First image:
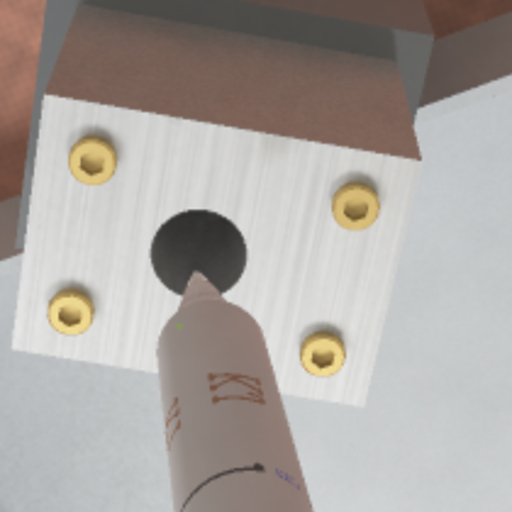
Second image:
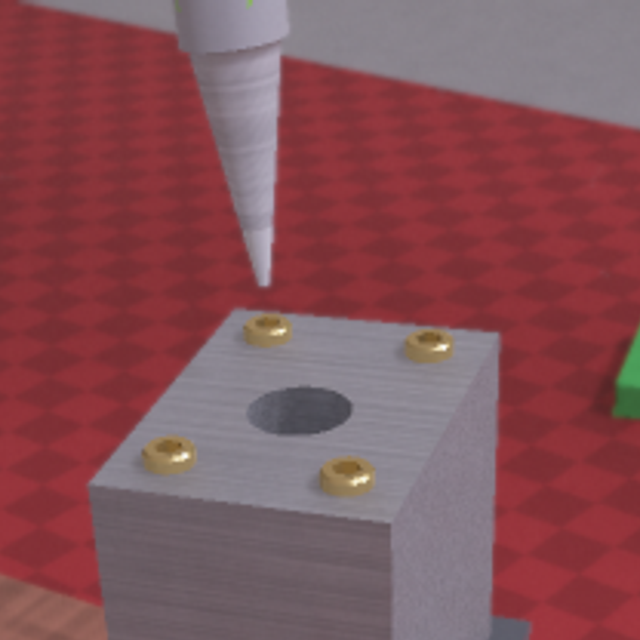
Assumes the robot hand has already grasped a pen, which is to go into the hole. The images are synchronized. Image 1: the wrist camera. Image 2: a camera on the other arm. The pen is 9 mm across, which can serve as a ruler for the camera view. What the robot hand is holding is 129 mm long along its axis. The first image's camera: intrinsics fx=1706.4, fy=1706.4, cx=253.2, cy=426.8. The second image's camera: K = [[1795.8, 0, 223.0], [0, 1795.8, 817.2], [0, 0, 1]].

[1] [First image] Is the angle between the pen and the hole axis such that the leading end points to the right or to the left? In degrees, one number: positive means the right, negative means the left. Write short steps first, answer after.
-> Leading end at (196, 276)
30 mm back along its center line: (220, 397)
If it were straight, that would be at (184, 427)
The difference has a component of 33.5 px to the right
At about 12.98 px/mm, that's 33.5 / 12.98 = 2.6 mm
Its tail end leans asin(2.6 / 30) = 5° that way, so its leading end points to the left
Answer: -5
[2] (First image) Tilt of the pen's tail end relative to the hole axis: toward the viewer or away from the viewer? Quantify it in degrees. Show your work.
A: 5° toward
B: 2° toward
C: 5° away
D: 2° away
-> If it were straight, the pen would be seen about 23° from end-on
It's seen about 18° from end-on
Its tail end leans 23 - 18 = 5° toward the viewer, so its leading end points away from the viewer
Answer: A
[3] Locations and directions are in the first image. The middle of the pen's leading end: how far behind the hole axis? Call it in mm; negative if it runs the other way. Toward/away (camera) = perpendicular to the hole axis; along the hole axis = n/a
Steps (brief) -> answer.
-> The first image: leading end at (196, 276), hole at (198, 254)
The second image: leading end at (263, 284), hole at (299, 410)
Let g be the gap along the axis, d the offset away from the first image's camera, and s the offset to the right in the first image
s ≈ 0.0 mm
In the first image it looks 2.0 mm out along the axis: 0.38 g + 0.93 d = 2.0
In the second image it looks 10.9 mm out along the axis: 0.89 g - 0.11 d + 0.43 s = 10.9
Solving: g = 11.9 mm, d = -2.7 mm
Answer: -2.7
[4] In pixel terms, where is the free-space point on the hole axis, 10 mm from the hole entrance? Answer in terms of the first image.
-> (195, 295)
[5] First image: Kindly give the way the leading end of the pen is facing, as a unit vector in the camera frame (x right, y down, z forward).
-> [-0.09, -0.39, 0.92]
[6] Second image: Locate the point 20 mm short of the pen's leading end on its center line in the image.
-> (234, 40)
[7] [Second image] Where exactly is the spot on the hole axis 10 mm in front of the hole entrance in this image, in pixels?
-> (295, 306)
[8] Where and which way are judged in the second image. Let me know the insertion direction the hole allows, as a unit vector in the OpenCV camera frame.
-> [0.07, 0.77, 0.63]
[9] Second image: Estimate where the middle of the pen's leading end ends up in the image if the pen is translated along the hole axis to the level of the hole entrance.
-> (270, 409)
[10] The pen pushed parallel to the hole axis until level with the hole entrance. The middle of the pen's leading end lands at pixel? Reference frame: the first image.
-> (200, 229)
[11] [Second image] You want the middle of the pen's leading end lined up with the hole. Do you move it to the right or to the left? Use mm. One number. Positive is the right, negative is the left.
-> 2.6
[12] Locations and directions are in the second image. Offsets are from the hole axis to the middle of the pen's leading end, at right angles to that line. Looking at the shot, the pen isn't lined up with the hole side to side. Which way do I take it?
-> Right
